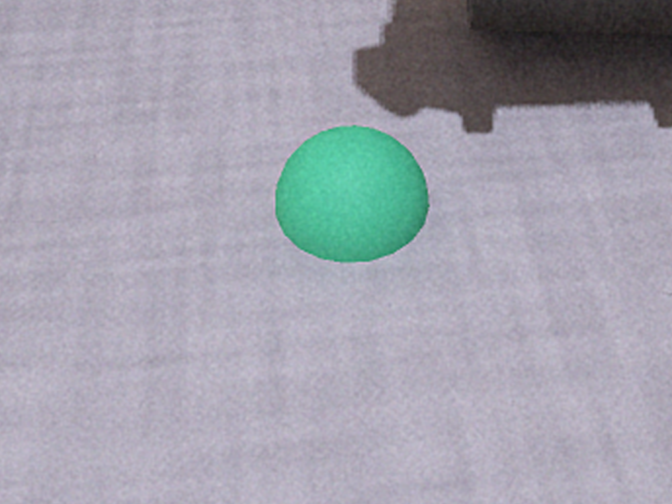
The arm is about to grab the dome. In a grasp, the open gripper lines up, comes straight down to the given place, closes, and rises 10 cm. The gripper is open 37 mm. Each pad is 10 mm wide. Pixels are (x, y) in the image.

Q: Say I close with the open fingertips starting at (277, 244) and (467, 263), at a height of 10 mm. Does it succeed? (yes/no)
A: no
